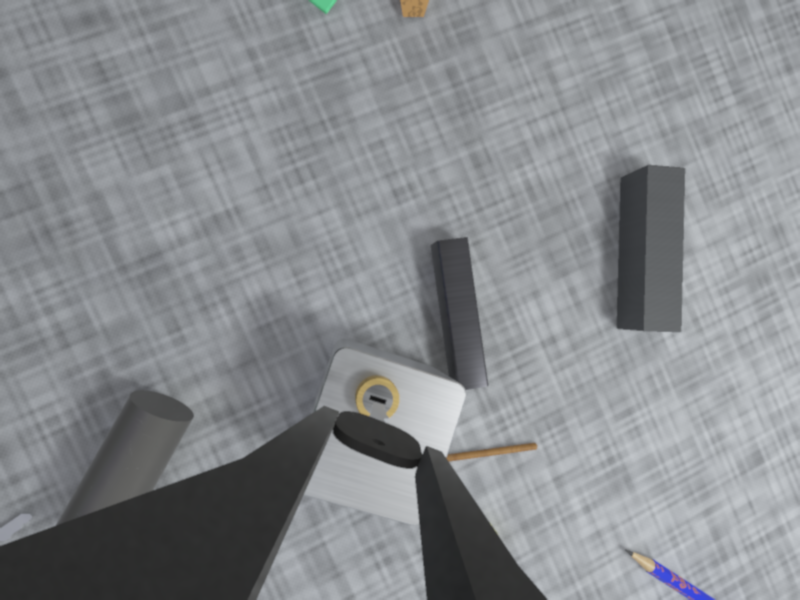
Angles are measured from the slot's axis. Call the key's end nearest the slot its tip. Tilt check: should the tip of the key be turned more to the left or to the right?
left
